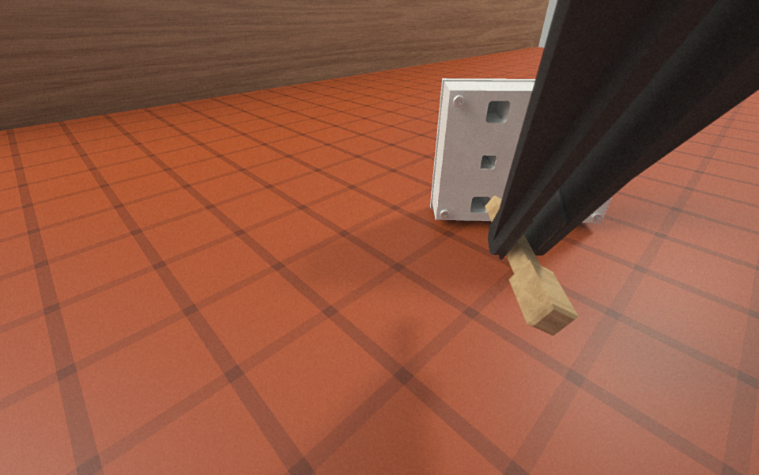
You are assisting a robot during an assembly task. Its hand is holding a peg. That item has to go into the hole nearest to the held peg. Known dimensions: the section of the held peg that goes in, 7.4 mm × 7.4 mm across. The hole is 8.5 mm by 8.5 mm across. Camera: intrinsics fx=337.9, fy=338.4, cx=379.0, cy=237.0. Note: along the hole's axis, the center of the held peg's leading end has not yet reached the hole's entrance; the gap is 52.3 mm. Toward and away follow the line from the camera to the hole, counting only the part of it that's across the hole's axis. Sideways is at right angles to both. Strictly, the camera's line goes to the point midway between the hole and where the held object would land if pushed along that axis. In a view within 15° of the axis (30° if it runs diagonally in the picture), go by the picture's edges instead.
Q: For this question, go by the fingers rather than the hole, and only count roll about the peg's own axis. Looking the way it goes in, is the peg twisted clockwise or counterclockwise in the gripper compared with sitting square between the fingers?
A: It's twisted clockwise in the gripper.

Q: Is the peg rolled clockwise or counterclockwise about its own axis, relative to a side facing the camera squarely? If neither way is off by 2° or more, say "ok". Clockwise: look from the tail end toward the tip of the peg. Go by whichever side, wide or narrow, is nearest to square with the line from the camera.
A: counterclockwise

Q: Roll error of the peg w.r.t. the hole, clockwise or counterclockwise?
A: clockwise

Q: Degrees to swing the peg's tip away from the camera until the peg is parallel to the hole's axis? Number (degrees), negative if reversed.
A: 0

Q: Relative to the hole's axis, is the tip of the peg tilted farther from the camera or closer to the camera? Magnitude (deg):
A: 0°
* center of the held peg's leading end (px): (495, 204)
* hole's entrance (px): (488, 162)
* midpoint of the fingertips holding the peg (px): (511, 245)
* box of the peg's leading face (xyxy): [484, 195, 506, 213]
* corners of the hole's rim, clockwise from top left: (482, 155), (496, 155), (494, 169), (480, 168)
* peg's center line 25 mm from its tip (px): (510, 234)
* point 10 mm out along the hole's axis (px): (492, 168)
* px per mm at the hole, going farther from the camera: 1.5
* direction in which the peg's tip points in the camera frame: [0.04, -0.57, 0.82]
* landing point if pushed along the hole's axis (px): (474, 162)
